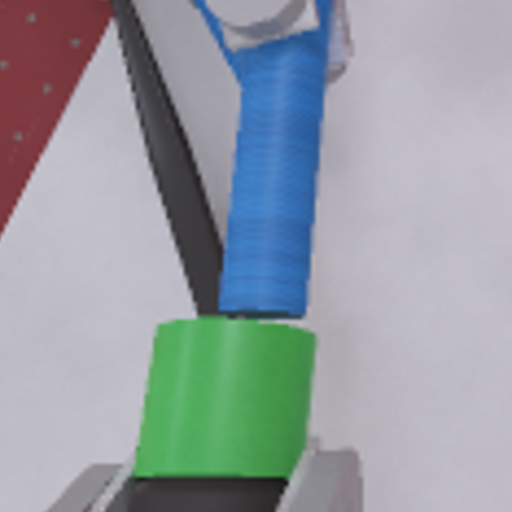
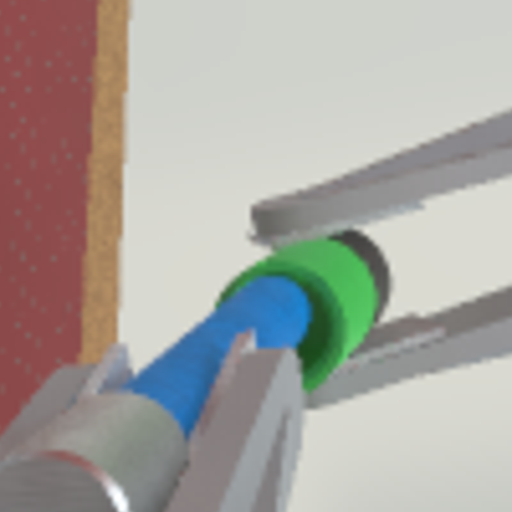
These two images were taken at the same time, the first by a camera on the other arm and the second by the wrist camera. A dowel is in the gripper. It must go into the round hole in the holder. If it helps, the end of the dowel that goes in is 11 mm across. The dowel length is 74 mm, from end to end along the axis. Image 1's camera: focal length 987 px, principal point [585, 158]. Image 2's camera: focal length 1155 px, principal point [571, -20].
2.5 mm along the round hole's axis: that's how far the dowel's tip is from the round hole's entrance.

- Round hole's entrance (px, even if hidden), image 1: [238, 334]
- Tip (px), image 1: [262, 314]
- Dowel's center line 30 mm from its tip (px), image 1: [283, 97]
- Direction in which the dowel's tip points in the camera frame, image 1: [0.00, 0.96, -0.28]
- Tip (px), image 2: [270, 314]
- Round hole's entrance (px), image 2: [278, 330]
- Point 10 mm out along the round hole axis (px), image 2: [254, 350]
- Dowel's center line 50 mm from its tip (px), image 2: [147, 436]
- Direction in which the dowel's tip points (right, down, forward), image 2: [-0.02, 0.05, 1.00]
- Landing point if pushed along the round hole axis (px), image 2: [276, 310]
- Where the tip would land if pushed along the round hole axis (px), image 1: [260, 333]
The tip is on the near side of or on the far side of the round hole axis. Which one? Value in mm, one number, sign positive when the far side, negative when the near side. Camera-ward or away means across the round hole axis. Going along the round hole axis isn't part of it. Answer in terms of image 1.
-1.1
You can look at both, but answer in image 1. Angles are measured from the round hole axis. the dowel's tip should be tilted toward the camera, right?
yes
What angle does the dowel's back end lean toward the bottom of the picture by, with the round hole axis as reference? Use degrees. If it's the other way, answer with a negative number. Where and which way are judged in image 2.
-1
